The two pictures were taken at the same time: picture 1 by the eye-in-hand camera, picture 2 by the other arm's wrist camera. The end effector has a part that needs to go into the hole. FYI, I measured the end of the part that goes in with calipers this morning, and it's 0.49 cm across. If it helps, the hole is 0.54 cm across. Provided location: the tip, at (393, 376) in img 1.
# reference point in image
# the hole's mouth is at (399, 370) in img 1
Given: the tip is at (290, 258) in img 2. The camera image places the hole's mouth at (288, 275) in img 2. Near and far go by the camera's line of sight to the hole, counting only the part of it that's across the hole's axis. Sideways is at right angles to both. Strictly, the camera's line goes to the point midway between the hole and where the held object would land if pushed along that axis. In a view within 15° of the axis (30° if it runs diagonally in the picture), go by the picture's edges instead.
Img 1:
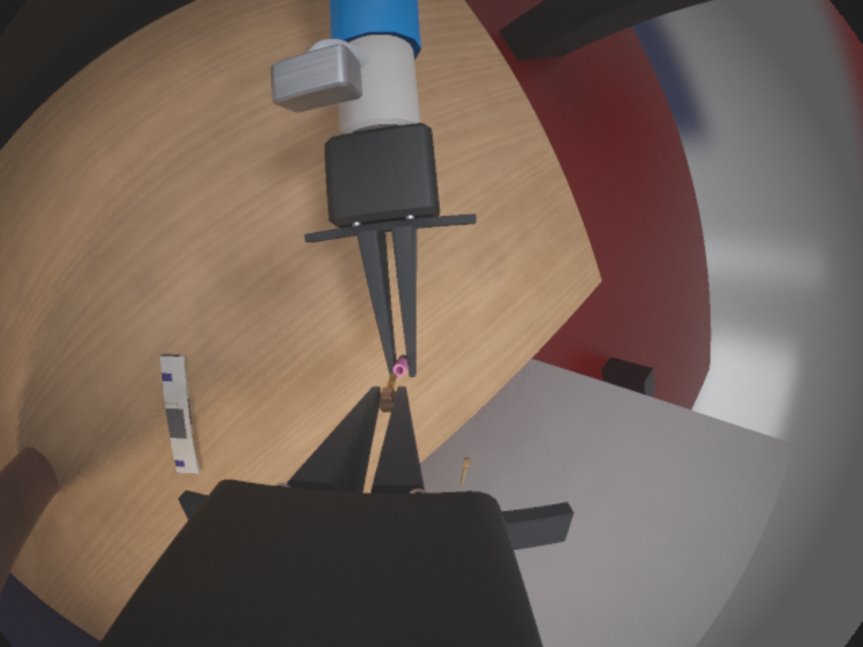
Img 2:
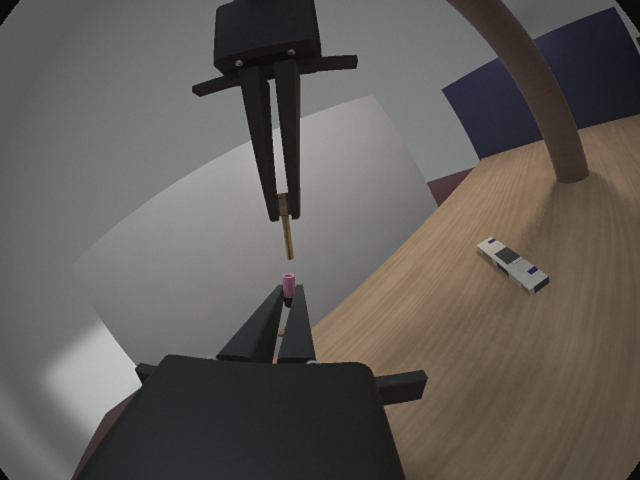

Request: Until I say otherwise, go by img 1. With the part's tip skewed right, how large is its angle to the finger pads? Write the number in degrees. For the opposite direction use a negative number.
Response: 0.0

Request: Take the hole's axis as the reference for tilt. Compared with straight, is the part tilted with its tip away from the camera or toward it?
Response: It's tilted with its tip away from the camera.

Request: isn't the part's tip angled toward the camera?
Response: no
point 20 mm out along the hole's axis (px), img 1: (394, 381)
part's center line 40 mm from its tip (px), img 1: (387, 401)
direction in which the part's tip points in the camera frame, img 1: [-0.03, -0.21, 0.98]
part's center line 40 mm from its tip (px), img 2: (283, 199)
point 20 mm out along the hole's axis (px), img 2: (286, 247)
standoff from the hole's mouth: 12 mm
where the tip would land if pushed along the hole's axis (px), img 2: (291, 275)
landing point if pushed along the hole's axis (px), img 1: (396, 369)

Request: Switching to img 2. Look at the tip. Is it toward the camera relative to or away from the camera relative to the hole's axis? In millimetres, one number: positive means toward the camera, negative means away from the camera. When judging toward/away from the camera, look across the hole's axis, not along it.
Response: 1
